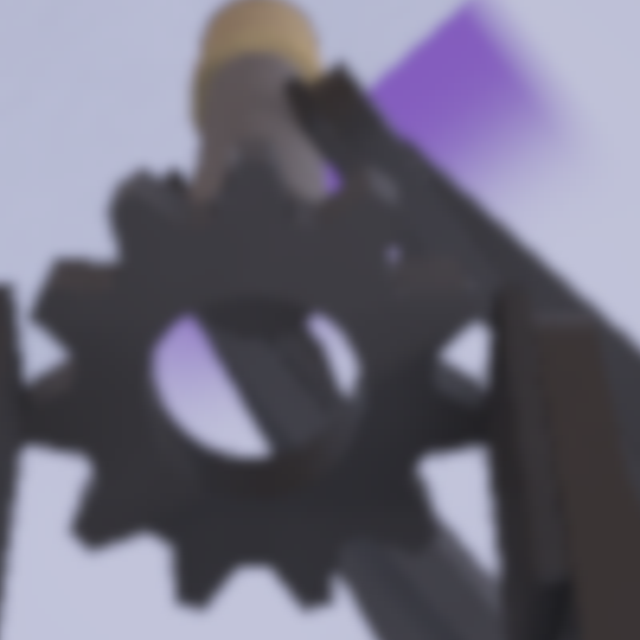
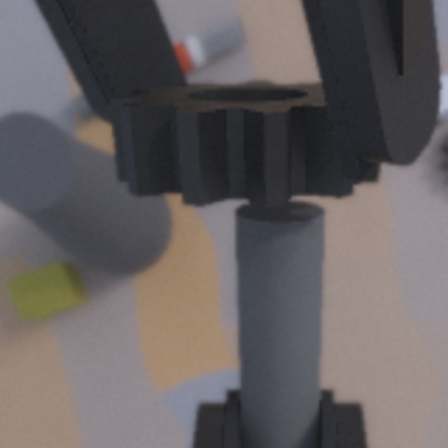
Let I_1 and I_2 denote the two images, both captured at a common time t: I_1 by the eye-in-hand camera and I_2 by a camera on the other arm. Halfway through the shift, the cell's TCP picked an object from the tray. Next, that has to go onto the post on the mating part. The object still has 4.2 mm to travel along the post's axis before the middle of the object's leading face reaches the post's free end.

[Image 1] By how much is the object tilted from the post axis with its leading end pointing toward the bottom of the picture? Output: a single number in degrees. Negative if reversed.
0.0
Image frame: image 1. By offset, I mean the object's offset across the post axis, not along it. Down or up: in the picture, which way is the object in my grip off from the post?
down
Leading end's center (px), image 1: [255, 360]
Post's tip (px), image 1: [258, 261]
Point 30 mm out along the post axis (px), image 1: [258, 424]
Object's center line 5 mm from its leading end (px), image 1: [254, 386]
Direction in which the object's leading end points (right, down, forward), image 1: [0.01, -0.33, 0.94]
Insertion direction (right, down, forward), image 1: [0.00, -0.33, 0.94]
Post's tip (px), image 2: [279, 210]
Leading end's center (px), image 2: [249, 176]
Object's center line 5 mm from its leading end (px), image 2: [247, 121]
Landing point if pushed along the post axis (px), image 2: [250, 219]
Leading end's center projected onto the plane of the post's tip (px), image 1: [255, 340]
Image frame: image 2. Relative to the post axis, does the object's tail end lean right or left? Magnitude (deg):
Left, 0.5 deg
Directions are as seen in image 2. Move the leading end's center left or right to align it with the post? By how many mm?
Right, 3 mm
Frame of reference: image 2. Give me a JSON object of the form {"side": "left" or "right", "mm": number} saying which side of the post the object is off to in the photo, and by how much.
{"side": "left", "mm": 3}
